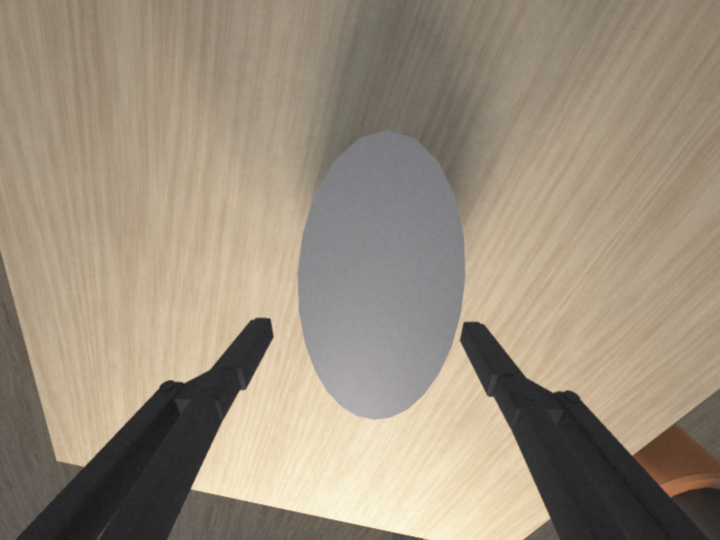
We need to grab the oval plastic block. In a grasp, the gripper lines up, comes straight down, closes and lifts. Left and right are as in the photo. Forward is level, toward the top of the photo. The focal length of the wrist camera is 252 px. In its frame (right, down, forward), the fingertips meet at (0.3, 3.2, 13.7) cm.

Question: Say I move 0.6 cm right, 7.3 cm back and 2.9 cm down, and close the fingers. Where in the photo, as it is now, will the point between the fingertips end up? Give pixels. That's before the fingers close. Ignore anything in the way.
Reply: (373, 383)

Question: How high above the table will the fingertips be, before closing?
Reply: 2.0 cm

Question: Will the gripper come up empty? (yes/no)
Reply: yes

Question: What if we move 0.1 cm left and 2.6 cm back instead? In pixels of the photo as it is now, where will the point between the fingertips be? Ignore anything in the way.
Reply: (363, 365)

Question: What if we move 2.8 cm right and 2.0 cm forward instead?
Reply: (421, 298)

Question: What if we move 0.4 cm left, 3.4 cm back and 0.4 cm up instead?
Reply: (358, 380)

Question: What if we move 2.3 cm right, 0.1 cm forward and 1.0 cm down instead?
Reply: (406, 318)

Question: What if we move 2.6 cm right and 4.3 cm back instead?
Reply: (407, 388)

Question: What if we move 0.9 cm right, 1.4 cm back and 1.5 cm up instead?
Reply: (384, 370)

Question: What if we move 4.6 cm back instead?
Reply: (365, 390)

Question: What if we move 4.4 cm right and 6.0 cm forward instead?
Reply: (468, 220)
